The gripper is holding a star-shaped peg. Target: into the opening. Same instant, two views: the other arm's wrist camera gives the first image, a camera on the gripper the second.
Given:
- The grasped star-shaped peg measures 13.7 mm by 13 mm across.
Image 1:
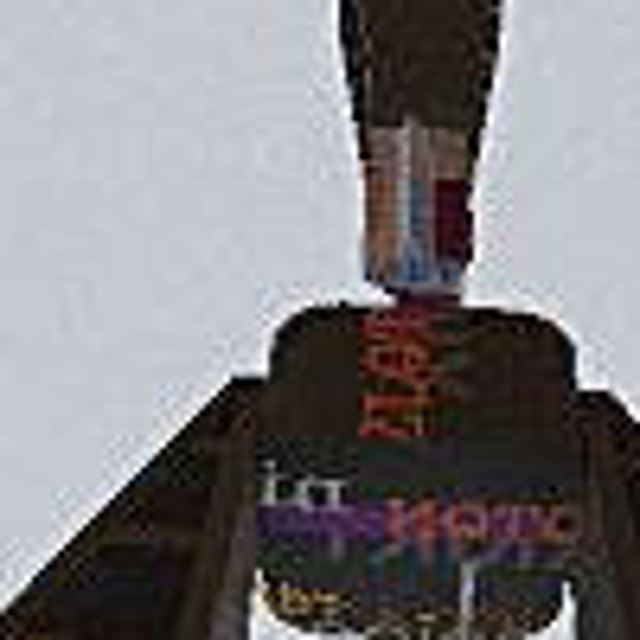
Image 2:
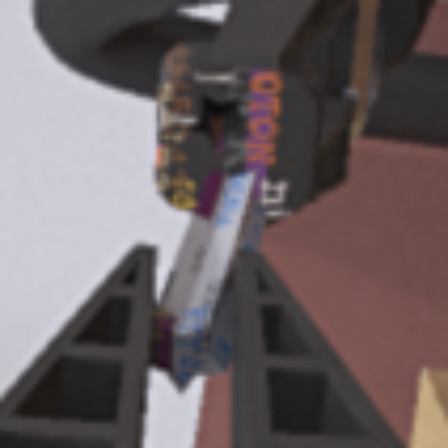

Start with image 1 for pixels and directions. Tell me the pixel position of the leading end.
(420, 283)
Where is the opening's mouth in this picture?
(470, 435)
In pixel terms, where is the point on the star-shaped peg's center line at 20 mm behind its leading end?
(421, 197)
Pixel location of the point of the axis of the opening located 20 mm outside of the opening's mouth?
(470, 309)
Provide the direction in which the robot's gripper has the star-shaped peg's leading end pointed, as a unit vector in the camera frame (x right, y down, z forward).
[-0.09, 0.61, -0.79]
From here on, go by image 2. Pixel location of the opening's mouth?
(220, 121)
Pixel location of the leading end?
(232, 197)
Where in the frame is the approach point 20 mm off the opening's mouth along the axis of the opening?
(221, 164)
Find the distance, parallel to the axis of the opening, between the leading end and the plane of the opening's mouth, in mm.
22 mm
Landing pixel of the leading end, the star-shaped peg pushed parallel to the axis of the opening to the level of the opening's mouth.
(230, 149)
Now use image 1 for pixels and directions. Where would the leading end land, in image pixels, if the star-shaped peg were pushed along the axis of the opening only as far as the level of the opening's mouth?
(417, 418)
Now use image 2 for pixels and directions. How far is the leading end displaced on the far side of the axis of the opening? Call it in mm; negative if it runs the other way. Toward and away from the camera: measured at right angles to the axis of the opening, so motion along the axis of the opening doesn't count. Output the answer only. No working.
6
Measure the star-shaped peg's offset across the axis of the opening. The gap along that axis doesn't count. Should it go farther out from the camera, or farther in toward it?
Farther in toward the camera, 6 mm.
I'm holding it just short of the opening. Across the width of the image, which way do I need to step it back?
To the left.
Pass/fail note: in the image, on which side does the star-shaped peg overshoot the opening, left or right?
Right
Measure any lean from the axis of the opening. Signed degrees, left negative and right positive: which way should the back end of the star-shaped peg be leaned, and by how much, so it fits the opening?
+9°
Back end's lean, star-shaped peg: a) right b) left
b
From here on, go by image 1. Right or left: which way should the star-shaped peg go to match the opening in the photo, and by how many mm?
Right, 6 mm
